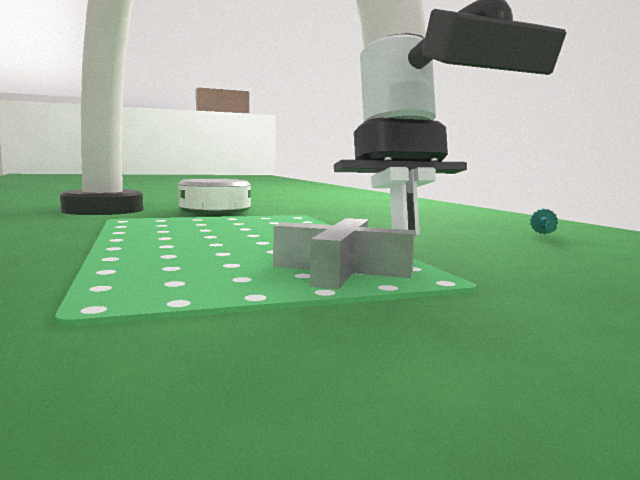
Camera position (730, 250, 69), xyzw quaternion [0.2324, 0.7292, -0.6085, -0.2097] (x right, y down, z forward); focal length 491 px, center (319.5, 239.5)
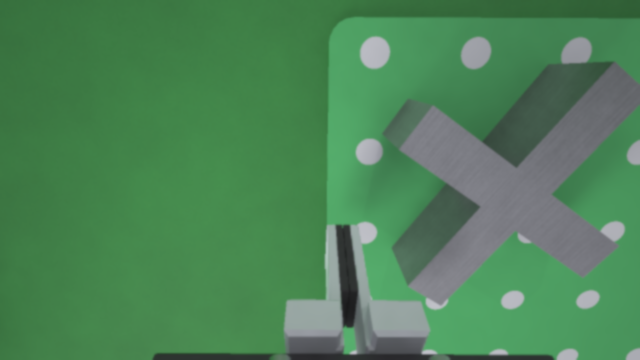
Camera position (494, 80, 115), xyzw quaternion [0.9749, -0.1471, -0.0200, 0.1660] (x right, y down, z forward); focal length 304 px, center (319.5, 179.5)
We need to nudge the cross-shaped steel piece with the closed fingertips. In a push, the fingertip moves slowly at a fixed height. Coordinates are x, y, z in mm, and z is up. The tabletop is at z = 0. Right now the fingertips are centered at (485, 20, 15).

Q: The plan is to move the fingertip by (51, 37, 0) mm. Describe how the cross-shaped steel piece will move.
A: It slides, and turns clockwise by about 35° (seen from above).
